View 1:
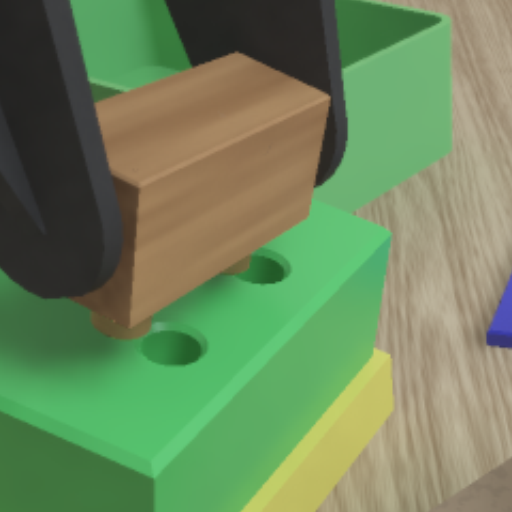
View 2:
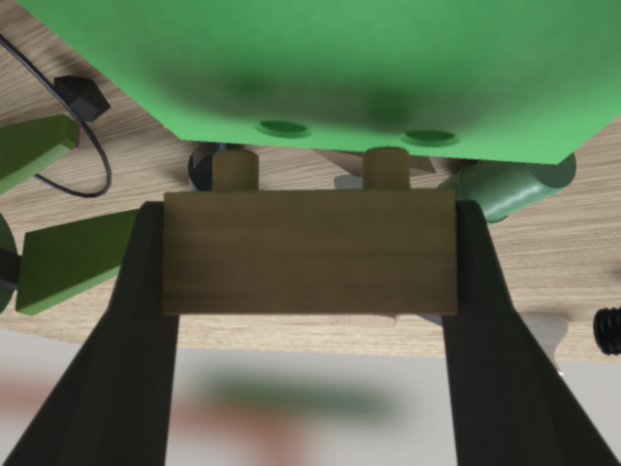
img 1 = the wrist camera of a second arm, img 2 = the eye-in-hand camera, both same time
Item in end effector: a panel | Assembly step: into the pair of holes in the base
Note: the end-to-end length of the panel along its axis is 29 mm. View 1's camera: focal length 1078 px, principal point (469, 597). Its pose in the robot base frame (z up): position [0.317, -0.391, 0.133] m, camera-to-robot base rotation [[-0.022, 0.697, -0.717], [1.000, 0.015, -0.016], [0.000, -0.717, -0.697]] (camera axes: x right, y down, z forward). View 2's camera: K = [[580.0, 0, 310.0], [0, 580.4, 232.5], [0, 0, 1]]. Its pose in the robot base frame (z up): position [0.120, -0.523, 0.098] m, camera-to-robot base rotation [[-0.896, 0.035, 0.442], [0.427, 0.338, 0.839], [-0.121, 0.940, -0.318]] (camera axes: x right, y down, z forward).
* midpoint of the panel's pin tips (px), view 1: (175, 292)
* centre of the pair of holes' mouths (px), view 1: (217, 302)
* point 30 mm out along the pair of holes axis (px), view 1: (222, 122)
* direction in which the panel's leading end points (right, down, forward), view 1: [-0.27, 0.69, 0.67]
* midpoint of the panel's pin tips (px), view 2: (310, 152)
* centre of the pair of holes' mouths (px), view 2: (355, 134)
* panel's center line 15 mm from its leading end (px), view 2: (310, 235)
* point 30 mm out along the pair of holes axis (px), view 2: (339, 297)
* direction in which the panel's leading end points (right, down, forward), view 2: [0.00, -1.00, 0.08]
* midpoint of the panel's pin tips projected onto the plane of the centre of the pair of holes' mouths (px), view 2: (312, 127)
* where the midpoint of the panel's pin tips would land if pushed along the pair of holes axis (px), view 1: (175, 317)
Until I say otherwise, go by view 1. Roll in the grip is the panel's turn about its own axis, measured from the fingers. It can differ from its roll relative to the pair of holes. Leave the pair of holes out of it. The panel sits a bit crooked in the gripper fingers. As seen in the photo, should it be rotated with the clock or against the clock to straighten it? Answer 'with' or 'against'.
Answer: with
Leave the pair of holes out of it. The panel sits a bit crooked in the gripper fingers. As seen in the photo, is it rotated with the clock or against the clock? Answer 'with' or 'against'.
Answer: against
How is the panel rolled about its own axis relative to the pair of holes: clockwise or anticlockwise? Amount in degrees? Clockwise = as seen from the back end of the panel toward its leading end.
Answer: clockwise, 3°
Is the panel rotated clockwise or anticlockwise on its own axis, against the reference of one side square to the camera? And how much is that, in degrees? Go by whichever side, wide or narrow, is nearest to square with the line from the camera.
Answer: clockwise, 31°
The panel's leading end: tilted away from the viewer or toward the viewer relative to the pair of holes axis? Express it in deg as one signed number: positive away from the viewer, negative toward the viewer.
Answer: -3
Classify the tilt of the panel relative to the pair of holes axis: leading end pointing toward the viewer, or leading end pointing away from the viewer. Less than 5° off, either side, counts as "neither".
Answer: neither
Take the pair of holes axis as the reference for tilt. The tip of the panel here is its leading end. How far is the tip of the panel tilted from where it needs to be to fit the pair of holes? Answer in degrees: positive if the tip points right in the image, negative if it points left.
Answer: -5°
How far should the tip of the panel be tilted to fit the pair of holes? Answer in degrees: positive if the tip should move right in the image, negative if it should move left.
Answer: +5°
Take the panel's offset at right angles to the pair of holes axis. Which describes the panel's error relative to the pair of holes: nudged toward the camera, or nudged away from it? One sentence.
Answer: It's nudged toward the camera.
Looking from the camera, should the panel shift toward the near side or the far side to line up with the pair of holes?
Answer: Far side
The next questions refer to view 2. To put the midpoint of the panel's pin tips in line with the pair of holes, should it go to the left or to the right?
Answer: right
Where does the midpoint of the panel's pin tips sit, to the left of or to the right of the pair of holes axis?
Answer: left
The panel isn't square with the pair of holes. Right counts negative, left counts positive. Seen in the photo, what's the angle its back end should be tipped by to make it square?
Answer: 6°
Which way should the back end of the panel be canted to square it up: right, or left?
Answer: It should be canted left.
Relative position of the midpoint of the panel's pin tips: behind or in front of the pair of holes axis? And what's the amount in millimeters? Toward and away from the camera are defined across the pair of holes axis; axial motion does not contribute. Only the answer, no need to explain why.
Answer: in front, 2.2 mm
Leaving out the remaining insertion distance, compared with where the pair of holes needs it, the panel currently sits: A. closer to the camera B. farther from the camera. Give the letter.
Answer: A
